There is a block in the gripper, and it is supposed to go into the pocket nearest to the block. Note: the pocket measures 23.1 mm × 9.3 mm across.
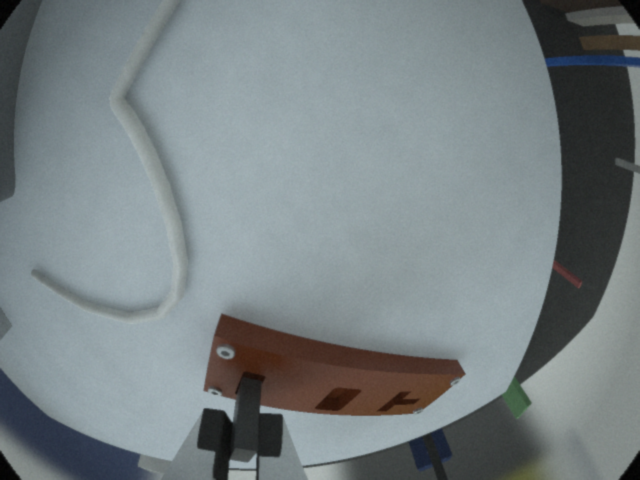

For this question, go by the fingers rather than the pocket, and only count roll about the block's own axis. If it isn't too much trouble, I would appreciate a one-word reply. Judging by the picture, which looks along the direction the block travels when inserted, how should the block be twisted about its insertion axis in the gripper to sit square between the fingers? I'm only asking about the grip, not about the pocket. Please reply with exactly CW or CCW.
CCW

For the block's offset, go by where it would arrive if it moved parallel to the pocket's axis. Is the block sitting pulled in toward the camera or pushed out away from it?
Pushed out away from the camera, 2.4 mm.

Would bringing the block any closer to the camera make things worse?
No

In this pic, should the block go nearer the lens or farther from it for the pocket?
Nearer
